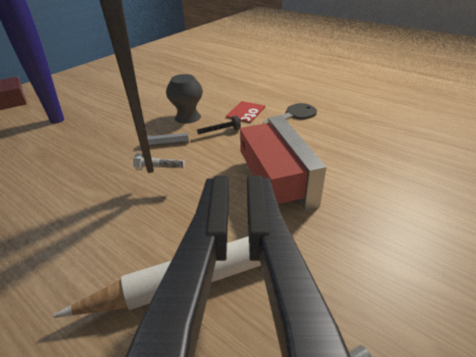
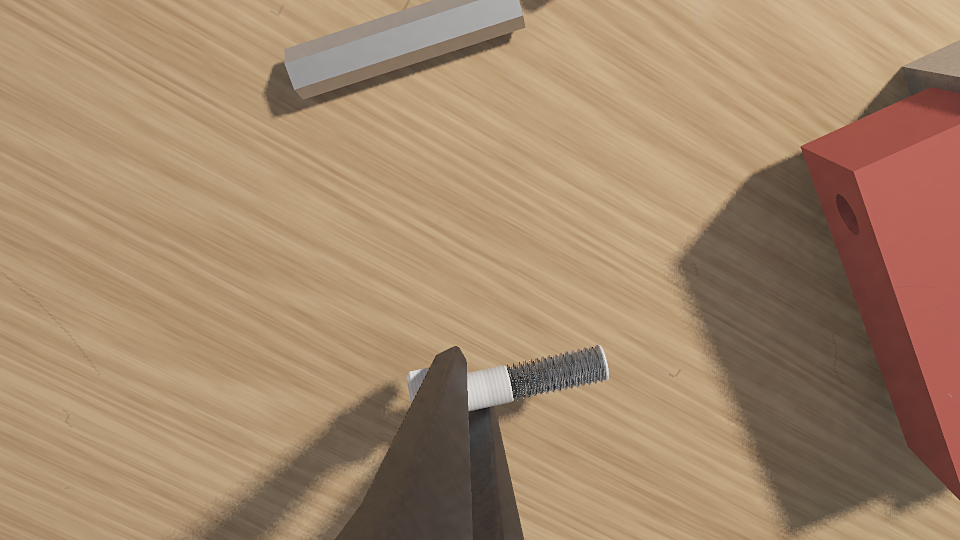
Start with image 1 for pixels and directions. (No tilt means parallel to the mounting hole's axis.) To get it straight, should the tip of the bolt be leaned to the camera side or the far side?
Lean it 9.2° to the far side.
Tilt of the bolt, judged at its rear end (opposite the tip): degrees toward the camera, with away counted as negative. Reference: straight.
-9.2°
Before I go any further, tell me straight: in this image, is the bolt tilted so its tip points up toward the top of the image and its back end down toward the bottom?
No
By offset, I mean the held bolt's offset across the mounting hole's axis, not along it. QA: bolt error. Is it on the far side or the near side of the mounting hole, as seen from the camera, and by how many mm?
Near side, 5 mm
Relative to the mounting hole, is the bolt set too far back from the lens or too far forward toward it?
Too far forward toward the lens, 5 mm.
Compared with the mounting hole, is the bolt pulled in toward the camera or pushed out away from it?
Pulled in
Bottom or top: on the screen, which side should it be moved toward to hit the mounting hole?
top
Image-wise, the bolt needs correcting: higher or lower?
Higher
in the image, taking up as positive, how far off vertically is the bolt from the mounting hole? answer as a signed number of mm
-5 mm
